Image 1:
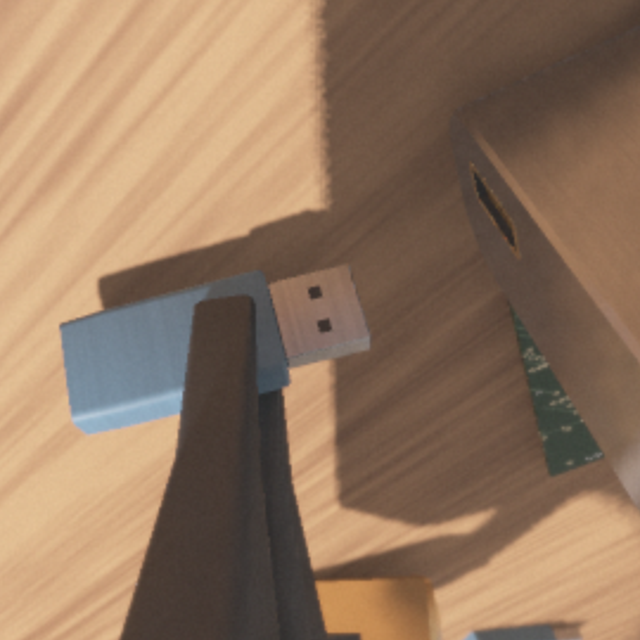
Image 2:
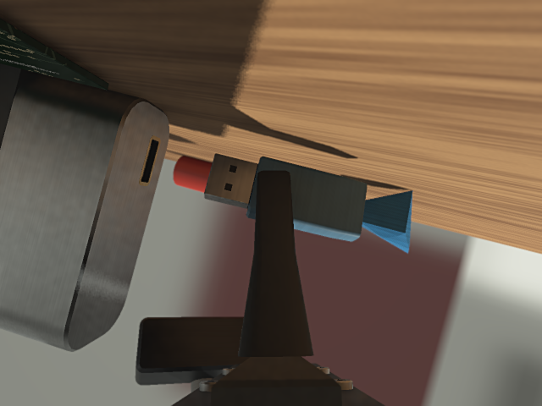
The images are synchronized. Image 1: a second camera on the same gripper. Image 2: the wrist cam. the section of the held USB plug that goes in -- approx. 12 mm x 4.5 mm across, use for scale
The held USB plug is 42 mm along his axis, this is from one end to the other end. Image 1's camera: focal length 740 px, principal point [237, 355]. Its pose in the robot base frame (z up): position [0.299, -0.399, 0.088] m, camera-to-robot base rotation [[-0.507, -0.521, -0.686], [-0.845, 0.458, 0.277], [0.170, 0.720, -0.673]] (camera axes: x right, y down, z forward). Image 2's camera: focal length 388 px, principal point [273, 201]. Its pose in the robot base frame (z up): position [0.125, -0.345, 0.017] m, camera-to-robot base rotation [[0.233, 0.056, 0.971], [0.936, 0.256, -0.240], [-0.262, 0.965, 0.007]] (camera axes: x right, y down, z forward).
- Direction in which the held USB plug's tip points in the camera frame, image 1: [0.97, -0.25, -0.06]
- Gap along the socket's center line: 20 mm
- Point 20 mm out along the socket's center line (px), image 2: [214, 178]
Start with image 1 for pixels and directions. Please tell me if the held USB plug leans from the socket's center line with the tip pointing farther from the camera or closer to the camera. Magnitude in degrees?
Farther, 7°
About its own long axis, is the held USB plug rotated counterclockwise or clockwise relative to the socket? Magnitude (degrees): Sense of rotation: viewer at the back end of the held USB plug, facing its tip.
Clockwise, 19°
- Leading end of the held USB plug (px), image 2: [209, 175]
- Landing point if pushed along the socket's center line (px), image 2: [138, 156]
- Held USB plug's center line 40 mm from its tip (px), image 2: [351, 210]
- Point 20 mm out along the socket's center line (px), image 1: [348, 270]
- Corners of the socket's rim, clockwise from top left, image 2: [152, 138], [159, 141], [148, 182], [140, 181]
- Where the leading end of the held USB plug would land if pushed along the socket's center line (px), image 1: [500, 247]
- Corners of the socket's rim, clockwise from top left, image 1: [472, 166], [512, 224], [517, 253], [477, 195]
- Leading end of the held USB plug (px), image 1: [359, 305]
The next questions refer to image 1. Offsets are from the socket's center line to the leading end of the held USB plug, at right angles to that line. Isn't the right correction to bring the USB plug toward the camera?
Yes
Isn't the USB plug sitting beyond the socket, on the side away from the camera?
Yes
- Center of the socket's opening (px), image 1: [493, 208]
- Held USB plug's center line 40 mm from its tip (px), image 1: [89, 374]
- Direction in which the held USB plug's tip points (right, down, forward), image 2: [-0.97, -0.24, -0.09]
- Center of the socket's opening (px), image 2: [149, 161]
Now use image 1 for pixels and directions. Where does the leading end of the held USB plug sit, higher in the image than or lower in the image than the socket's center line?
Lower
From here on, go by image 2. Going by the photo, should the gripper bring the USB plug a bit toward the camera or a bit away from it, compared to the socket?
A bit away from the camera, 8 mm.
